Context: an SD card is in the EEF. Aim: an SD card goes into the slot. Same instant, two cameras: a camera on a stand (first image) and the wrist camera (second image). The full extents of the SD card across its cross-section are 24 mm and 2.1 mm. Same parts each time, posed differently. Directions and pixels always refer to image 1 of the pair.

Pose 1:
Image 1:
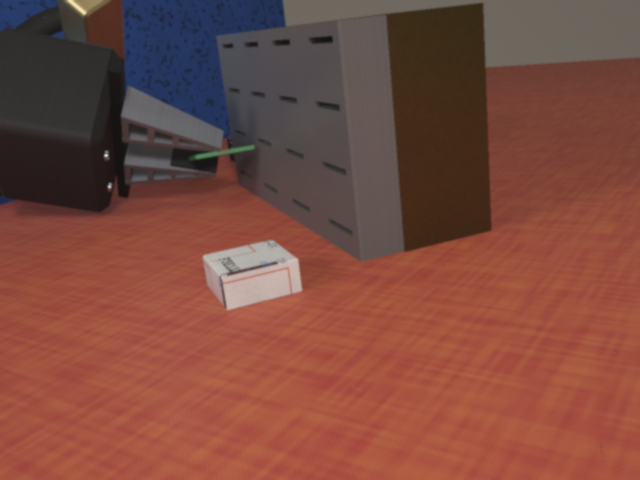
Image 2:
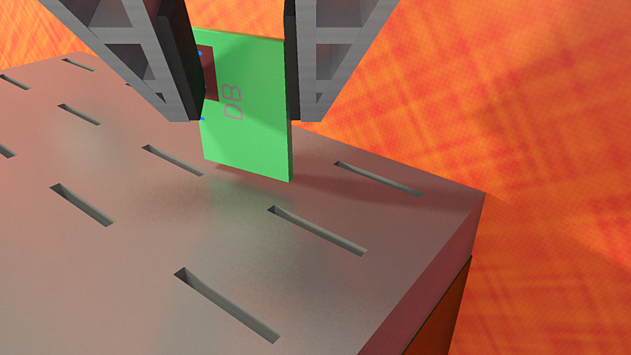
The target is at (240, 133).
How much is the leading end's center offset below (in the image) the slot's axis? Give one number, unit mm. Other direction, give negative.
9.1
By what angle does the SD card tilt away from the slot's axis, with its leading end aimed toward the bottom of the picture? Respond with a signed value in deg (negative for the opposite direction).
0
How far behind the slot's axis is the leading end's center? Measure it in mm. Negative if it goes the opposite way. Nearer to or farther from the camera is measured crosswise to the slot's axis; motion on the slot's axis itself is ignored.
-23.4
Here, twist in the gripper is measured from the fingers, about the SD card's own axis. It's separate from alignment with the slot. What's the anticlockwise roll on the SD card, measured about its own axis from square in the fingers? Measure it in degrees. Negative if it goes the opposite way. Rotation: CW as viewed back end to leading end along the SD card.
-27
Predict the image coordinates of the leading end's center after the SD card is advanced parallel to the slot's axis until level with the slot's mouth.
(253, 147)
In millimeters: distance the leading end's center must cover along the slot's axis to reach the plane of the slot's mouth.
2.8 mm

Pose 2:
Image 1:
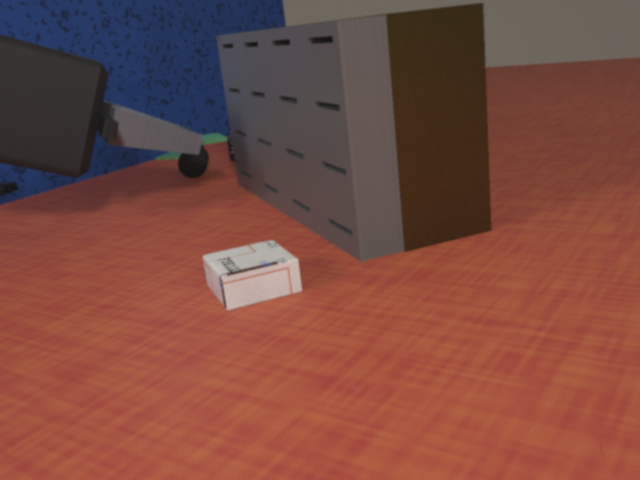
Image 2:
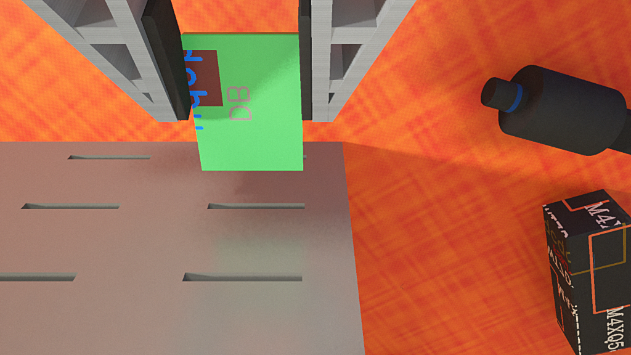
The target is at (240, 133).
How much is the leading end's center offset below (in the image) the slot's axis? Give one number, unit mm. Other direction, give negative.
0.0
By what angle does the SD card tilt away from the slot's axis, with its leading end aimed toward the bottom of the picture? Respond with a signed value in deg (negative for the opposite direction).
0
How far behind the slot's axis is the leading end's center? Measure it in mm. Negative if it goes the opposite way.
0.0
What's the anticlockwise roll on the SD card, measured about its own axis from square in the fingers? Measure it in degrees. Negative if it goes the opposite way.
0
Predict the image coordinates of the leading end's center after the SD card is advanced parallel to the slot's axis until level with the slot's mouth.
(240, 133)
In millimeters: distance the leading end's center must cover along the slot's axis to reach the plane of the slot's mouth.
11.0 mm

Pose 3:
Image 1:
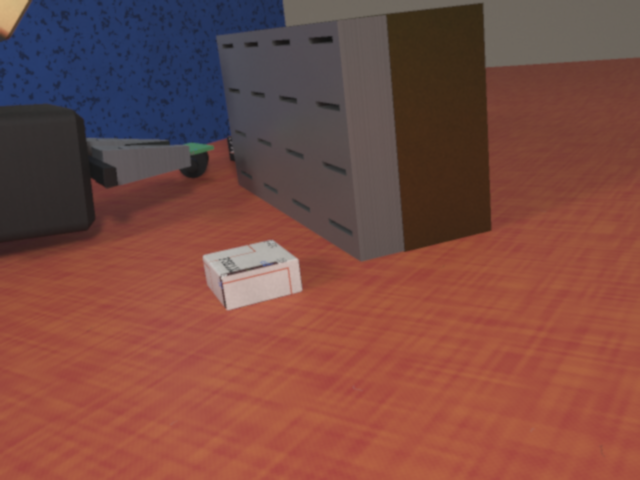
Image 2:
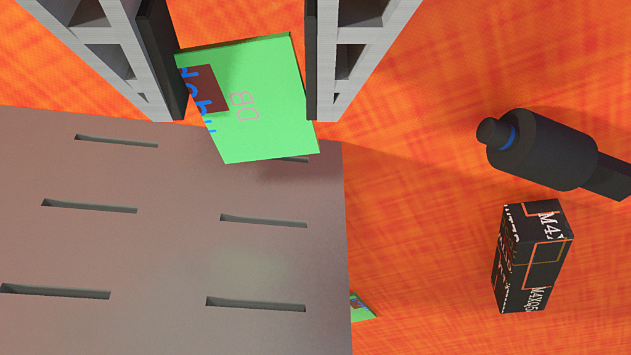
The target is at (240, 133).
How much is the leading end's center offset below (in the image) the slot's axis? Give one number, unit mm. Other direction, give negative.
3.4
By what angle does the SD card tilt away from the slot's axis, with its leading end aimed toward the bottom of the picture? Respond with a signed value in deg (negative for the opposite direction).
-4
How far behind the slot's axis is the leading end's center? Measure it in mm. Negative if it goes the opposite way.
0.8
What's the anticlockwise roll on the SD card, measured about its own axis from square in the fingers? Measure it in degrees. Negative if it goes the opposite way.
-1
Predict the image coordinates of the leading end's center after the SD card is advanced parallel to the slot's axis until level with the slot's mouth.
(241, 139)
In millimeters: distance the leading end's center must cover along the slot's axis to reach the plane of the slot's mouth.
23.2 mm

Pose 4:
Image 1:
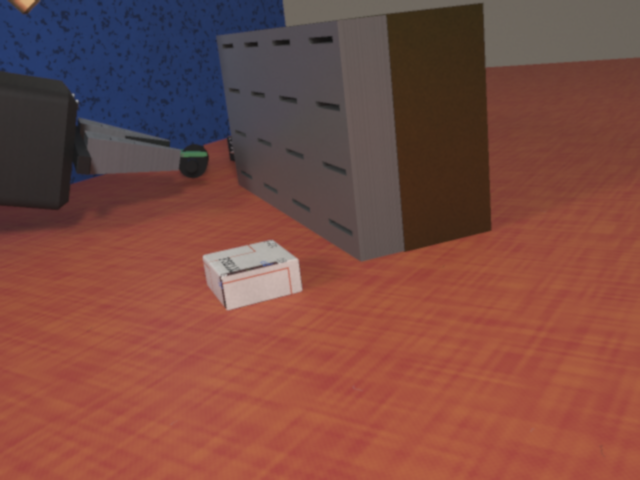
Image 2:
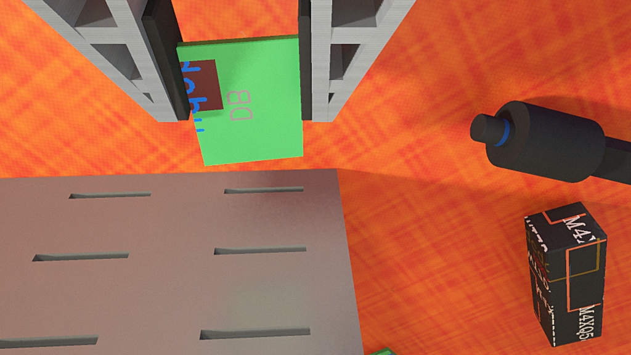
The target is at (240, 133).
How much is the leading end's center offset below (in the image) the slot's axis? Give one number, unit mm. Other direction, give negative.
7.7
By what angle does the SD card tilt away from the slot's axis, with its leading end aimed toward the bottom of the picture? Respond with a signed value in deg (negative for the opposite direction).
8
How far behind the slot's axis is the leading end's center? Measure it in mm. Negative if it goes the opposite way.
1.1
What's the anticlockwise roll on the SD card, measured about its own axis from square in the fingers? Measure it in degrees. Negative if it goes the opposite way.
9
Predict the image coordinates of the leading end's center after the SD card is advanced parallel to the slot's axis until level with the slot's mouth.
(242, 146)
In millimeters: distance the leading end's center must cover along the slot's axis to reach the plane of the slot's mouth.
24.2 mm
